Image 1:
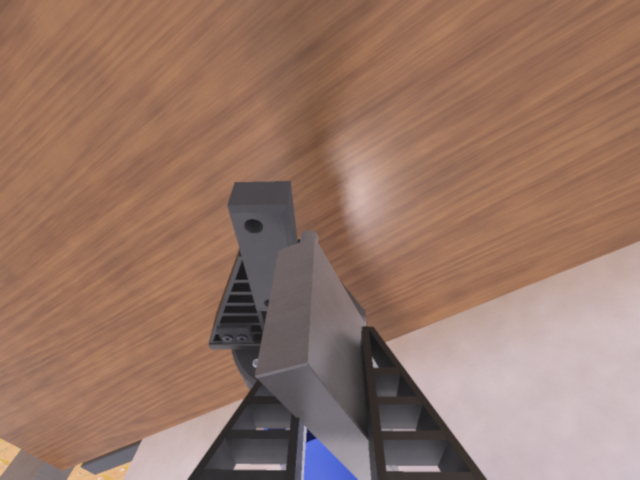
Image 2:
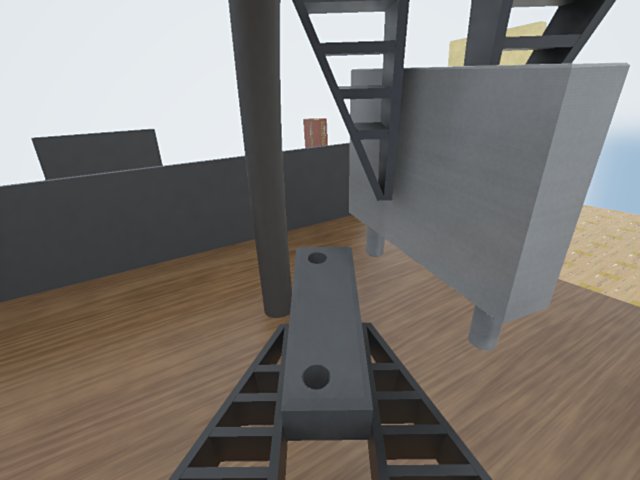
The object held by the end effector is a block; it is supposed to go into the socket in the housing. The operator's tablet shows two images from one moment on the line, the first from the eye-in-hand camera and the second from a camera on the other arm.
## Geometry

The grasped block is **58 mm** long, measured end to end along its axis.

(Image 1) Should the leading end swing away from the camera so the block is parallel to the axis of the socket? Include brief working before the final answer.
If it were straight, the block would be seen about 51° from end-on
It's seen about 43° from end-on
Its back end leans 51 - 43 = 8° towards the camera, so its leading end points away from the camera
Answer: No
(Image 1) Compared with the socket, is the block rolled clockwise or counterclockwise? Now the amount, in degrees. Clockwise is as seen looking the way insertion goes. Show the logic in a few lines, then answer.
Across its leading end, its midline runs from (329, 283) to (343, 279)
Matched to the socket, that would run from (328, 281) to (343, 281)
So it's rolled about 23° counterclockwise
Answer: Counterclockwise, 23°
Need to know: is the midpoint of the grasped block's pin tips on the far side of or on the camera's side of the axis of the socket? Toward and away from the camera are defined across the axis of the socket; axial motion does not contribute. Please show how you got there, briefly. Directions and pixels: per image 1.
Image 1: leading end at (336, 281), socket at (263, 269)
Image 2: leading end at (417, 289), socket at (317, 305)
Let g be the gap along the axis, d the offset away from image 1's camera, and s the offset to the right in image 1
s ≈ 29.4 mm
In image 1 it looks 0.2 mm out along the axis: 0.77 g + 0.63 d - 0.09 s = 0.2
In image 2 it looks 3.6 mm out along the axis: 0.7 g - 0.7 d - 0.11 s = 3.6
Solving: g = 6.4 mm, d = -3.3 mm
Answer: Camera's side
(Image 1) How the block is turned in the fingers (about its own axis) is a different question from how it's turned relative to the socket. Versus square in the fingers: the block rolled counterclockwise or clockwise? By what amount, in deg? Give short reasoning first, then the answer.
Across its leading end, its midline runs from (329, 283) to (343, 279)
Square in the fingers, that would run from (328, 281) to (343, 281)
So it's rolled about 23° counterclockwise
Answer: Counterclockwise, 23°
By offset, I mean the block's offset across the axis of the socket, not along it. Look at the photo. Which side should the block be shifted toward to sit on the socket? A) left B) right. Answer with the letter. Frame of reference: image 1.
A
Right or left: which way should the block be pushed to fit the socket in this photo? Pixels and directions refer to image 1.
It should be pushed to the left.
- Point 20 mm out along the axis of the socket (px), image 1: (256, 311)
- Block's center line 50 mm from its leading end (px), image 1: (339, 406)
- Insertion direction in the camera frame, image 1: [0.01, -0.70, 0.71]
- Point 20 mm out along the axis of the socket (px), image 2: (315, 252)
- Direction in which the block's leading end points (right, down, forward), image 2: [0.03, 0.89, 0.45]
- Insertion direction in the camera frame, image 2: [0.02, 0.82, 0.57]
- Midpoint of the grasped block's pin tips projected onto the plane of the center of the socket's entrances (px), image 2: (414, 304)
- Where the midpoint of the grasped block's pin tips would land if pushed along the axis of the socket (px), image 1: (335, 269)
